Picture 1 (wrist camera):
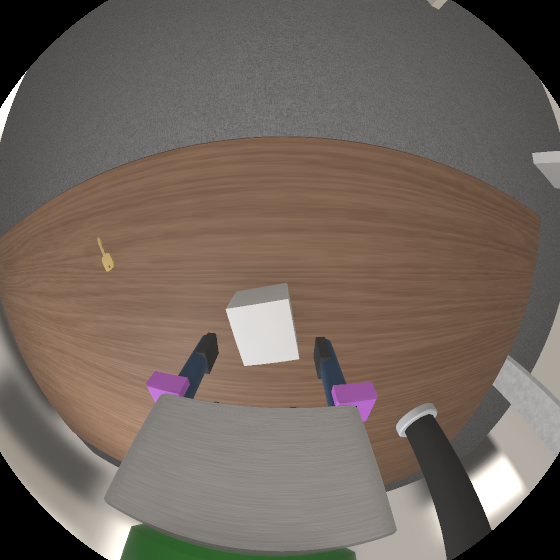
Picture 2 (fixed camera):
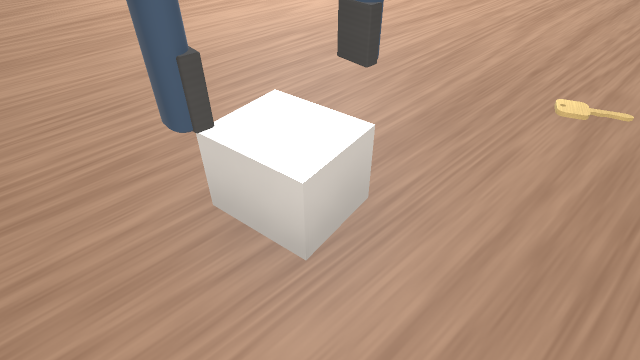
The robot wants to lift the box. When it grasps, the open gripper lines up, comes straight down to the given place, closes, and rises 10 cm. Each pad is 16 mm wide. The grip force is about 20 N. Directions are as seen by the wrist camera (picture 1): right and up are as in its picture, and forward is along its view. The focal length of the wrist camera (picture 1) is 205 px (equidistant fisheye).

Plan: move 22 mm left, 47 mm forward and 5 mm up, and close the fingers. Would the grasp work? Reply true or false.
false

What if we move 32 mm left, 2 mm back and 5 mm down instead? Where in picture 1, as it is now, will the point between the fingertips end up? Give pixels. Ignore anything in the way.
[223, 351]

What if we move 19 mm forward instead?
[266, 339]

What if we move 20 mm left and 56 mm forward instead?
[249, 328]

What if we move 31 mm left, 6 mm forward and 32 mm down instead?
[229, 378]
